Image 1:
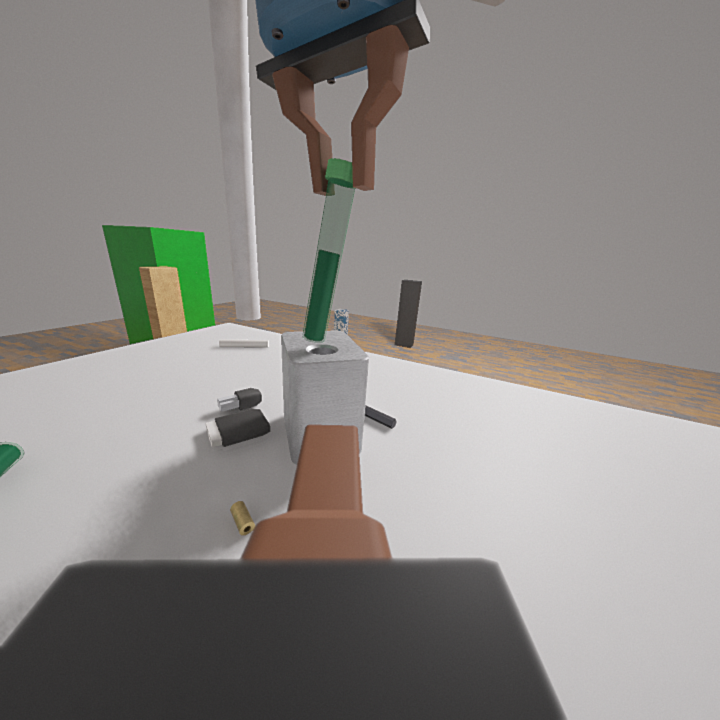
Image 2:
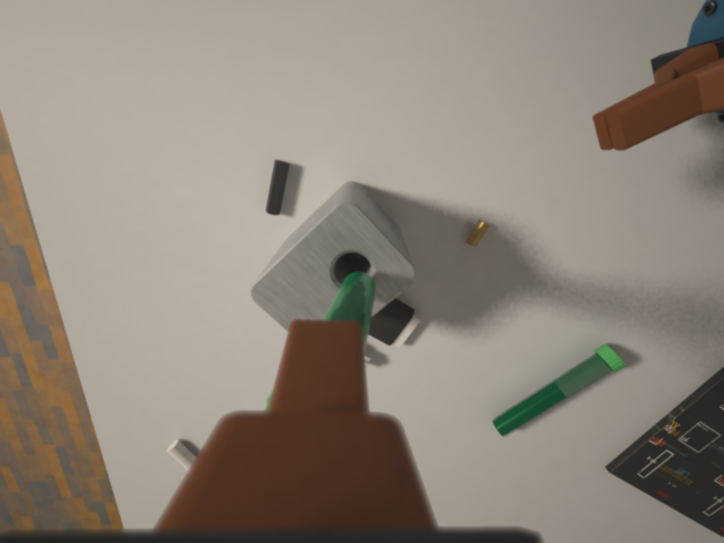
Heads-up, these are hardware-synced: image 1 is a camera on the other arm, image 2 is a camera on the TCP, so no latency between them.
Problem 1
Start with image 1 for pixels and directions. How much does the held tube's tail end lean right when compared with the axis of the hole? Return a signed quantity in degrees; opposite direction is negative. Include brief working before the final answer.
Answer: Tip at (313, 339)
50 mm back along its center line: (327, 262)
If it were straight, that would be at (313, 259)
The difference has a component of 13.8 px right
At about 1.67 px/mm, that's 13.8 / 1.67 = 8.3 mm
Its tail end leans asin(8.3 / 50) = 10° that way, so its tip points left
Answer: 10

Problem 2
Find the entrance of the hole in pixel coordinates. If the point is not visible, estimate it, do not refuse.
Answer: (322, 349)

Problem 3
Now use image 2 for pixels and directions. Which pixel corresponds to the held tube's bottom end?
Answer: (359, 287)

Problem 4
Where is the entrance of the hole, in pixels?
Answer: (352, 271)

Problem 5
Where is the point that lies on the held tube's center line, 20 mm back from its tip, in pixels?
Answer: (355, 299)

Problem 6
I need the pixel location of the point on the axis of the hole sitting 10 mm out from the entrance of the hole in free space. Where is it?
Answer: (352, 279)

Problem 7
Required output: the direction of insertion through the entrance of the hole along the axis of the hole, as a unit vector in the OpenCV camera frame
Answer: [0.00, -0.35, 0.94]

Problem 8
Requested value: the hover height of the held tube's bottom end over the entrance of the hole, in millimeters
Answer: 6.9

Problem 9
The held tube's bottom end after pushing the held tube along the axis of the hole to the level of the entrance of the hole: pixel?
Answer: (359, 281)

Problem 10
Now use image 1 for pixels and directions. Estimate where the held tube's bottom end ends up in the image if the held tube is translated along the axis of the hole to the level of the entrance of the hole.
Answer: (313, 349)
